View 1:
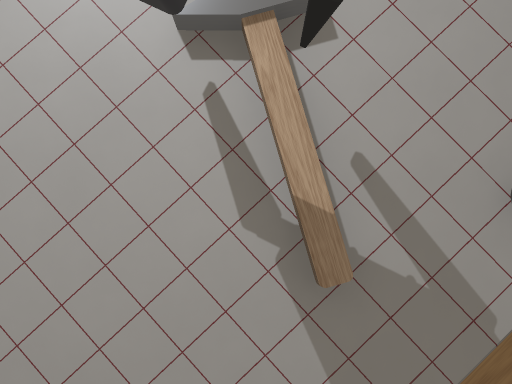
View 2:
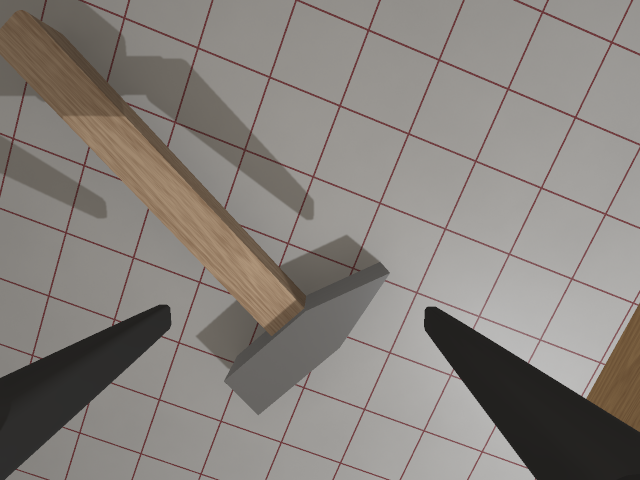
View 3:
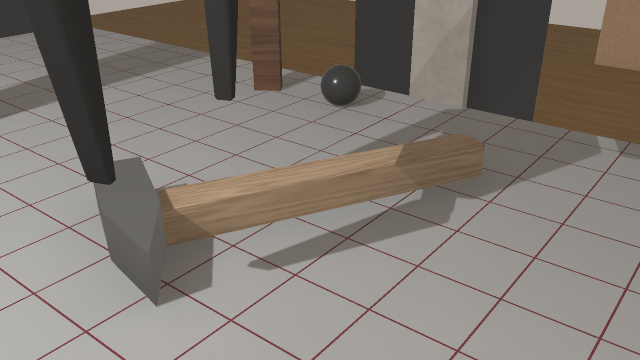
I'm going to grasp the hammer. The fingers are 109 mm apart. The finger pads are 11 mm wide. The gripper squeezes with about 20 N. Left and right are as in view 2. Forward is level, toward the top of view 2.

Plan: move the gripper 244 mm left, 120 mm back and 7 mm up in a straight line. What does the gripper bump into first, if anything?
Nothing
